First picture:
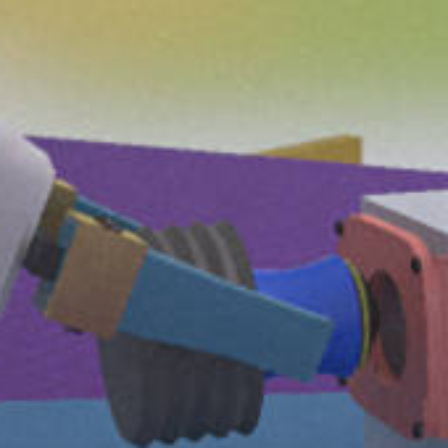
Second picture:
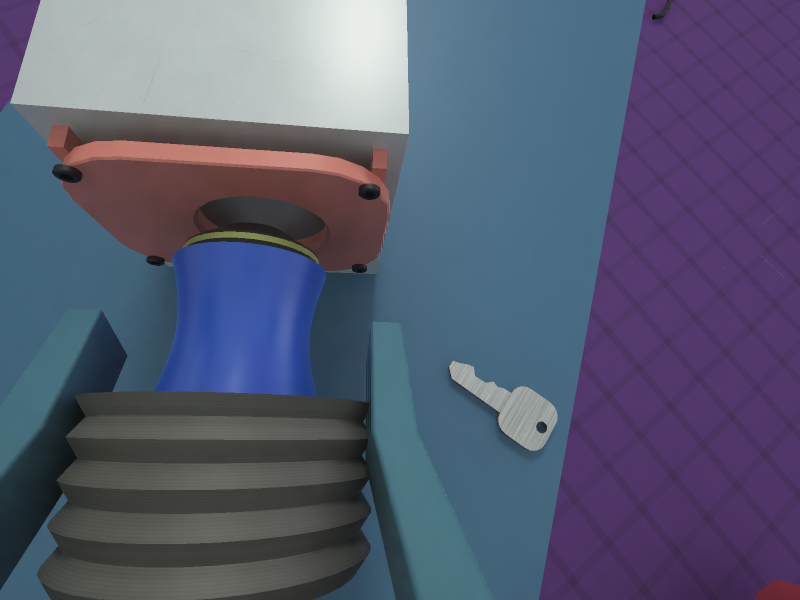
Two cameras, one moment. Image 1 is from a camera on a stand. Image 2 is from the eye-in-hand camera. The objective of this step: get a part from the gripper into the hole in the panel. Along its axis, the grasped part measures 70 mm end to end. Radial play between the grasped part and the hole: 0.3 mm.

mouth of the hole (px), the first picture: (384, 328)
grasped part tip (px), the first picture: (369, 313)
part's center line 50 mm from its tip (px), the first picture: (191, 332)
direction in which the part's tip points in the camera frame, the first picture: [0.93, -0.11, 0.36]
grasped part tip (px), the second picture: (256, 236)
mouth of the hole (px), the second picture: (264, 229)
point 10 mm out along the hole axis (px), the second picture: (261, 267)
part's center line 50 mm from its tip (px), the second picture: (232, 459)
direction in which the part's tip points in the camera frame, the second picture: [0.01, -0.96, 0.28]
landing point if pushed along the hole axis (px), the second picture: (257, 221)
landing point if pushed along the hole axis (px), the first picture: (383, 311)

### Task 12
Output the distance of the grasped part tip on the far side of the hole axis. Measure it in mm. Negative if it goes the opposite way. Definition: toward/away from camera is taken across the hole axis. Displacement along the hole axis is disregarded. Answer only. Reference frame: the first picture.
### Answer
0

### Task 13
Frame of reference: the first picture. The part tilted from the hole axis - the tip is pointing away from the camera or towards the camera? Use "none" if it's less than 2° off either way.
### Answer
none

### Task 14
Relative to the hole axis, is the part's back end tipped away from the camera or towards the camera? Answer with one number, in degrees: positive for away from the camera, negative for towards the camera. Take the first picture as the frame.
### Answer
1

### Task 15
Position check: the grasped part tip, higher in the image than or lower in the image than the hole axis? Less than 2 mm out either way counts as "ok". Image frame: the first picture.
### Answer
higher

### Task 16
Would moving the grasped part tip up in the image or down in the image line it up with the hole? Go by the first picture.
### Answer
down

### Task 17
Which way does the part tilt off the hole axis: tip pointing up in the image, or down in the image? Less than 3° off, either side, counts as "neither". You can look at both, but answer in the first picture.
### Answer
neither

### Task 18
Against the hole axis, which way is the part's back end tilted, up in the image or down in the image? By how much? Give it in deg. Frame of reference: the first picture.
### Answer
down, 1°
